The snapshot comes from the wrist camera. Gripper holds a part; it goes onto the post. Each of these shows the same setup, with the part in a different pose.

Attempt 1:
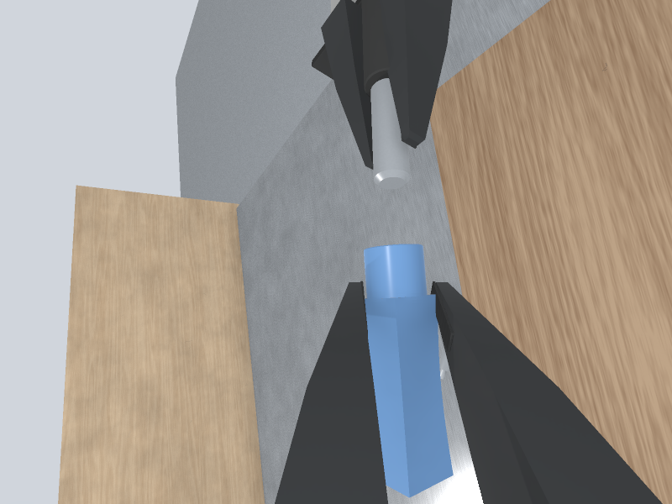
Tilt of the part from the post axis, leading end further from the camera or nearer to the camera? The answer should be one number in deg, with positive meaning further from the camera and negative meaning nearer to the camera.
-14
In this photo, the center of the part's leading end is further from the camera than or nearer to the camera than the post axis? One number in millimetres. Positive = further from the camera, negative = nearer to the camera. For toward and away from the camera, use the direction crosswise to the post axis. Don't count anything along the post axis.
-8.2
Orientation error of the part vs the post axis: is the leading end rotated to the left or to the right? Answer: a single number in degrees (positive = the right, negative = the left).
-1
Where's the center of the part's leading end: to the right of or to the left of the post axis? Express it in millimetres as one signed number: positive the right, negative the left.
-0.8
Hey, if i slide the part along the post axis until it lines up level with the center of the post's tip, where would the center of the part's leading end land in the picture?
(389, 172)
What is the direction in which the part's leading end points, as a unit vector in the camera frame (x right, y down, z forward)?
[-0.06, -0.99, 0.10]

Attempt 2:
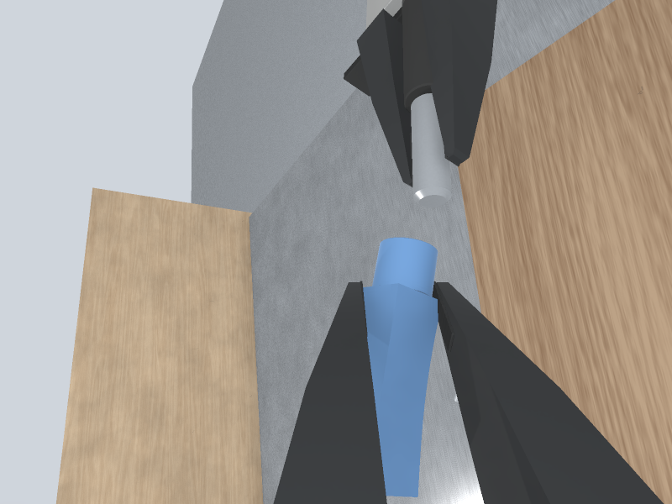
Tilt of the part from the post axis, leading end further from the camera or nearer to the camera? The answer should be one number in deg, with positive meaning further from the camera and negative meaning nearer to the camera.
0
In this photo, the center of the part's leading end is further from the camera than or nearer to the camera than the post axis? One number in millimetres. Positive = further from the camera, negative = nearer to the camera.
-3.6
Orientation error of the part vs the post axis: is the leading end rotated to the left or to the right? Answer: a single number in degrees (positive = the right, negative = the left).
9
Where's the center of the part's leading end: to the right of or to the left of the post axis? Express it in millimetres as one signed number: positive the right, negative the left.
-8.7
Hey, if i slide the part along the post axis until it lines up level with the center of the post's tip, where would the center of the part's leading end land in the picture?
(407, 198)
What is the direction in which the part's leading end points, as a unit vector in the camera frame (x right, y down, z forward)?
[0.21, -0.93, 0.31]

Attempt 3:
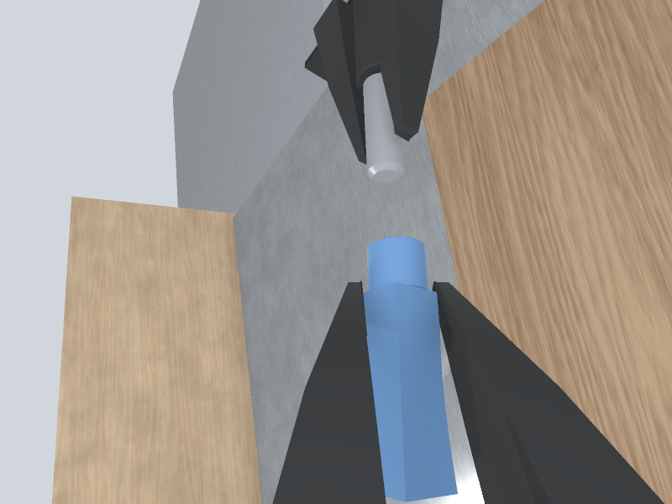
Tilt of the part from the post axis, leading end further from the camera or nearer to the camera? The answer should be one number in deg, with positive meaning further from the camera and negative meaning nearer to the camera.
2
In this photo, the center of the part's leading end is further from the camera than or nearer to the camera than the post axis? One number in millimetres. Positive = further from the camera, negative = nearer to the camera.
-0.8
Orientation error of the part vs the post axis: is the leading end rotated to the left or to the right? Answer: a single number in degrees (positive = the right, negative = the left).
1
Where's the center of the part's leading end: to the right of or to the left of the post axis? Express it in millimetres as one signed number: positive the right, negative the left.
1.8
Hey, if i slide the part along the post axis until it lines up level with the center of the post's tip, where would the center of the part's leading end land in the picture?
(390, 175)
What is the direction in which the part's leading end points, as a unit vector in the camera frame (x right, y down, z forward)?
[0.01, -0.93, 0.38]

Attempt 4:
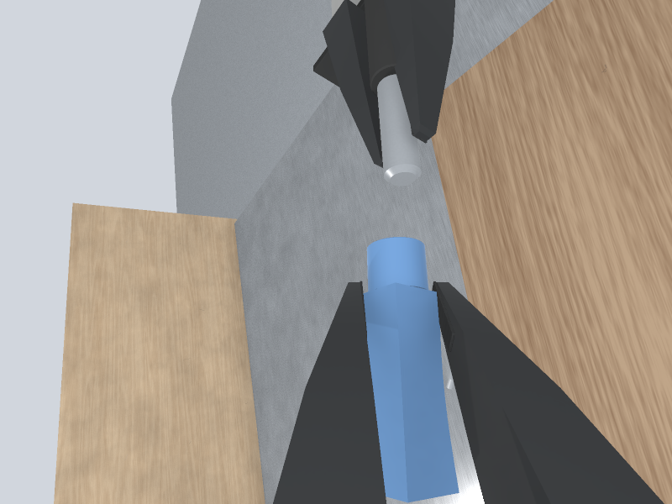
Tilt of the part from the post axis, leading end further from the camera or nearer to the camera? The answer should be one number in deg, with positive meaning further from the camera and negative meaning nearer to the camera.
0
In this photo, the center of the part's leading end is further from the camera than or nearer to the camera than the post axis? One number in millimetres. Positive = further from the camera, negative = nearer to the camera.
0.0
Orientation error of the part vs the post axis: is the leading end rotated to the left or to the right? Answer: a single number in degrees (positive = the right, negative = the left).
1
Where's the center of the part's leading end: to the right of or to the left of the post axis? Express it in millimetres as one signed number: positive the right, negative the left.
-4.7
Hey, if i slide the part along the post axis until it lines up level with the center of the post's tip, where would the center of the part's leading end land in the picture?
(389, 180)
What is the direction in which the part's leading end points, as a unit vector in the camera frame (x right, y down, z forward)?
[0.00, -0.93, 0.36]

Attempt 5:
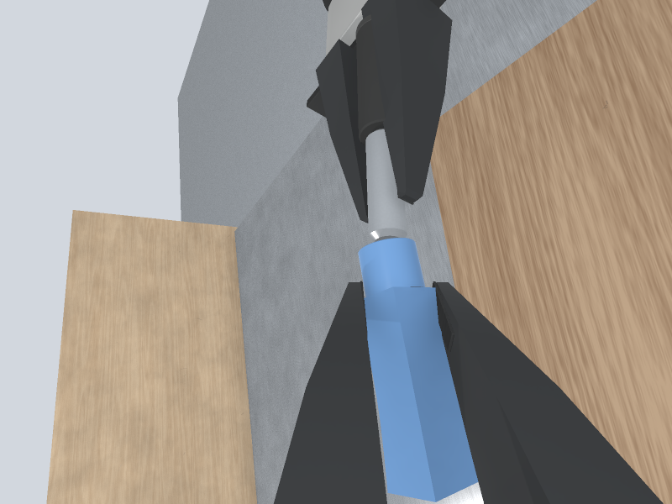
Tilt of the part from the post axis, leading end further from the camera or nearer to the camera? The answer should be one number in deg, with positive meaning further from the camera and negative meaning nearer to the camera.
-4
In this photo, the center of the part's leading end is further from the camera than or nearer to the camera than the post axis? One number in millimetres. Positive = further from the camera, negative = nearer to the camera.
-4.4
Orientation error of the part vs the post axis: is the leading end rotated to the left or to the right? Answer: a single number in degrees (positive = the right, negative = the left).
-8
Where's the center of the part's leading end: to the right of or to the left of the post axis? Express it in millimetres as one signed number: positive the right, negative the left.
-0.7
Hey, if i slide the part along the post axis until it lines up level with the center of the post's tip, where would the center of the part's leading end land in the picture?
(385, 236)
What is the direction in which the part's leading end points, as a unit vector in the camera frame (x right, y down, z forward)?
[-0.15, -0.94, 0.31]
